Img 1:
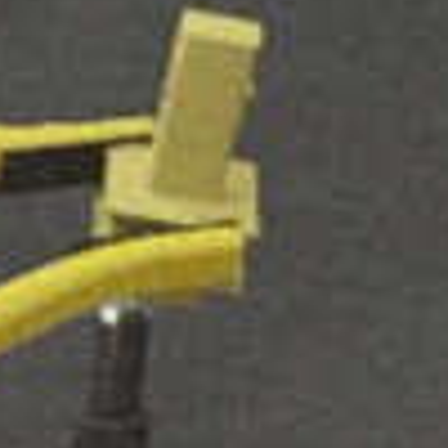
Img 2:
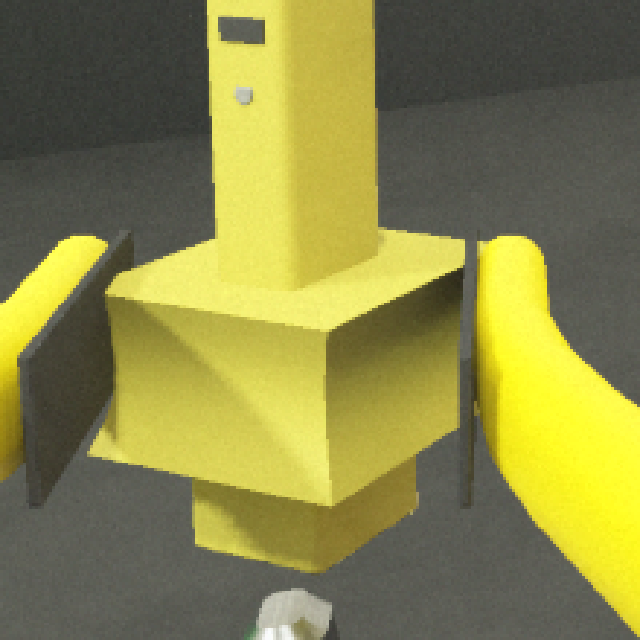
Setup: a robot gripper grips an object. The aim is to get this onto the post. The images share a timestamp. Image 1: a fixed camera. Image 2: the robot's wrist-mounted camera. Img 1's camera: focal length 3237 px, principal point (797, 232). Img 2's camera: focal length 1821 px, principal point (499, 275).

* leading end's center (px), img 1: (158, 284)
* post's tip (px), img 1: (125, 303)
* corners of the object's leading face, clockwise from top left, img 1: (117, 258), (200, 271), (200, 311), (115, 297)
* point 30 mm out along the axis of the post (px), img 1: (141, 150)
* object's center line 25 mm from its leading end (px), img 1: (186, 171)
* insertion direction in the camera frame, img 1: [-0.17, 0.90, 0.39]
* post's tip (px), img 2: (282, 608)
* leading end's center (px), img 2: (308, 527)
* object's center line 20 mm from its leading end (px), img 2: (301, 286)
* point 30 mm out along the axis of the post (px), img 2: (186, 244)
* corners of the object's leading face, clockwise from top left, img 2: (190, 546), (298, 482), (421, 508), (320, 577)
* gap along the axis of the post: 4.3 mm
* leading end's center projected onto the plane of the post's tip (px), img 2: (321, 576)
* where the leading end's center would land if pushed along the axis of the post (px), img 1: (156, 306)
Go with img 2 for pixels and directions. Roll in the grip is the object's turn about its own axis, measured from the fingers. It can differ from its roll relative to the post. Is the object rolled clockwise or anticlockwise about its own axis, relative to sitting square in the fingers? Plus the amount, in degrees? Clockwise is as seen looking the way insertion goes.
28° clockwise
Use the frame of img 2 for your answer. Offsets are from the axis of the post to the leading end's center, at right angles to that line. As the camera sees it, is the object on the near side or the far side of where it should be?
the far side
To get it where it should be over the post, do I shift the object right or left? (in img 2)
left
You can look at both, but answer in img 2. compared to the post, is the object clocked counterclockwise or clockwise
clockwise
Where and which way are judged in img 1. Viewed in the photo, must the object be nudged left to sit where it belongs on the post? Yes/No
Yes
